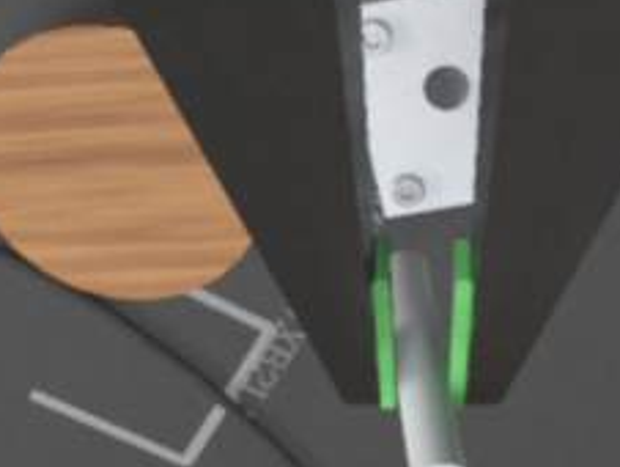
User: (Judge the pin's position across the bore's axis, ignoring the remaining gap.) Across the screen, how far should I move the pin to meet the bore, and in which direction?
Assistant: 6.3 mm to the right

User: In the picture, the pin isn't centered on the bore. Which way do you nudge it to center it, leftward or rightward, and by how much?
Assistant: Rightward, 6.3 mm

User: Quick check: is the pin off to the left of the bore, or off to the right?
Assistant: It's off to the left.

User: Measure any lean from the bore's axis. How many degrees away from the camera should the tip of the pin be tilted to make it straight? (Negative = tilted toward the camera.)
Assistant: 14°

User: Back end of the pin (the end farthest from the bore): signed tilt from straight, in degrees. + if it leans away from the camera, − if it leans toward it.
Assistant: 14°

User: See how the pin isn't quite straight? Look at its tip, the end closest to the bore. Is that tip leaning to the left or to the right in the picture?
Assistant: Left

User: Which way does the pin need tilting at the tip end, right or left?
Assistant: Right
